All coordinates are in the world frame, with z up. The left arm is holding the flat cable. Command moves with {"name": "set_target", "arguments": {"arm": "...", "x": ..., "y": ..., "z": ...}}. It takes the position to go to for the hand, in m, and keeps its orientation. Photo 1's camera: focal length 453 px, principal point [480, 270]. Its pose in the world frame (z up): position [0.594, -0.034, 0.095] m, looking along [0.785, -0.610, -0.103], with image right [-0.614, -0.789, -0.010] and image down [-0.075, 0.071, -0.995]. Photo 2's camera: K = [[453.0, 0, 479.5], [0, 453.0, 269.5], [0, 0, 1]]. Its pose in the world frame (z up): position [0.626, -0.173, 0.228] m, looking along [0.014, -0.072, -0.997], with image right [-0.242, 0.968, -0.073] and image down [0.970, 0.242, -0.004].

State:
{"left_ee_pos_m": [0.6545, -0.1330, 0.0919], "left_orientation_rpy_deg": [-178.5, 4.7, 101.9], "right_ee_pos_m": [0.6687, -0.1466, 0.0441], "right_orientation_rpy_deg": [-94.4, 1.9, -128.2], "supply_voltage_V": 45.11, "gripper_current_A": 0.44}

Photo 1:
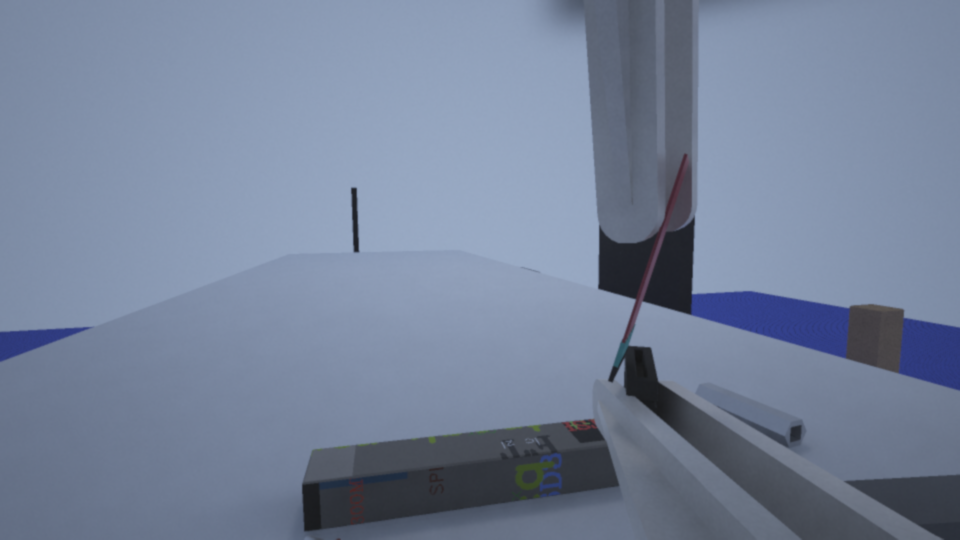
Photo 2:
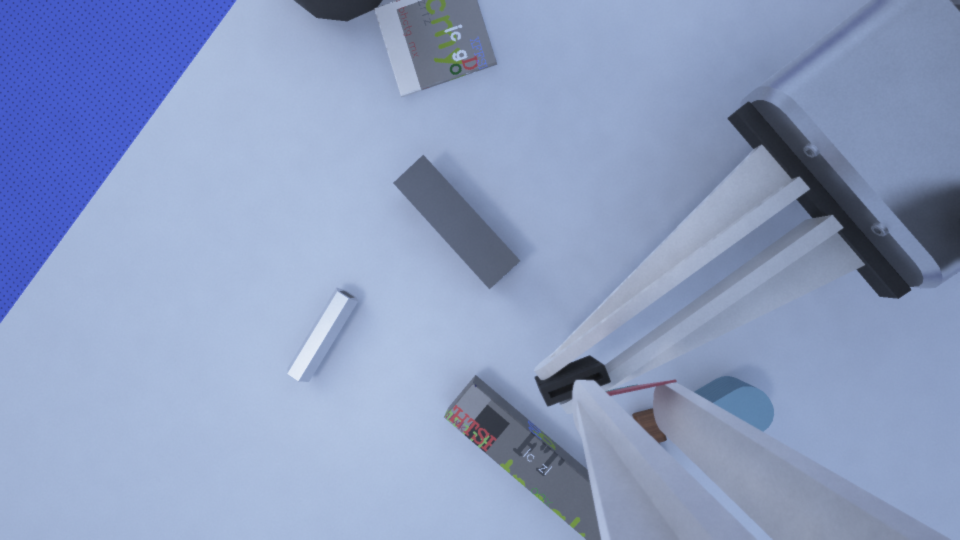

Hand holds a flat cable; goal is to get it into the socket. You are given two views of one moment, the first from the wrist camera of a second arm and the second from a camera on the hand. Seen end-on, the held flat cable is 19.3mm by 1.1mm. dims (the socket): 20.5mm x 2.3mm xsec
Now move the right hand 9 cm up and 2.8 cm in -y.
{"name": "set_target", "arguments": {"arm": "right", "x": 0.6687, "y": -0.1746, "z": 0.1341}}
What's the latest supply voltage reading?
45.11 V
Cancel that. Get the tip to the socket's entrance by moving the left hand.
{"name": "set_target", "arguments": {"arm": "left", "x": 0.6550, "y": -0.1441, "z": 0.0914}}
